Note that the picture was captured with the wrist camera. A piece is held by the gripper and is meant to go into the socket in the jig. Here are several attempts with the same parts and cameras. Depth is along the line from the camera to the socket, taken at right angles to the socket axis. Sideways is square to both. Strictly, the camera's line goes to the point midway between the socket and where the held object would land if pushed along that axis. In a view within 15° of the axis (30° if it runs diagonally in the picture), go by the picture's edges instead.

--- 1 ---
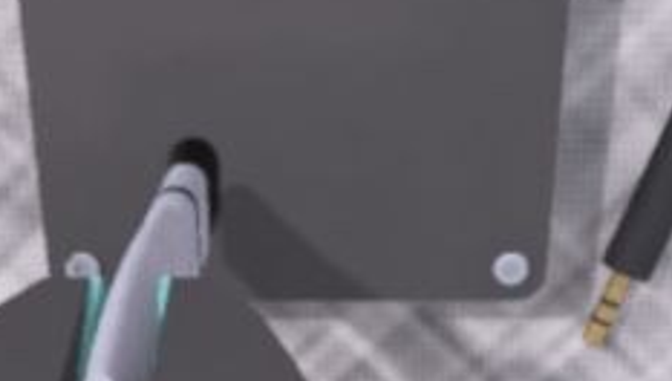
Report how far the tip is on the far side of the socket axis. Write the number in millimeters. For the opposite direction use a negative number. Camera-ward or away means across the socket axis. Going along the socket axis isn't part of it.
0.0
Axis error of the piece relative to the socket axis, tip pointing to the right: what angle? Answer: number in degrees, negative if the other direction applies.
0
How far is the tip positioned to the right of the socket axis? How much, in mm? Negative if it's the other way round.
0.0
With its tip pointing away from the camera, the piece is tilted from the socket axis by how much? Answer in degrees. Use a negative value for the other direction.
0
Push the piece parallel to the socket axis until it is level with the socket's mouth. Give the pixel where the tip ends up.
(196, 190)

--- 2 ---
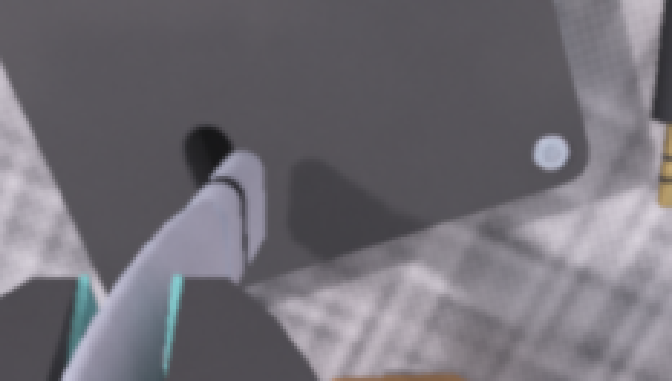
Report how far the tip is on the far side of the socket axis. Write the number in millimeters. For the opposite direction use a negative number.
-1.6
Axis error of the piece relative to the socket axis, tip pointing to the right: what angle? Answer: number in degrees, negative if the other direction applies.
+9
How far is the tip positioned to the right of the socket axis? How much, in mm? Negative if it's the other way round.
+4.5
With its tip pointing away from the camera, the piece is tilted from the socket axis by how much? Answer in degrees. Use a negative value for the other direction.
-6
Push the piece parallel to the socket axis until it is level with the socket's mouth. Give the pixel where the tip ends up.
(251, 175)
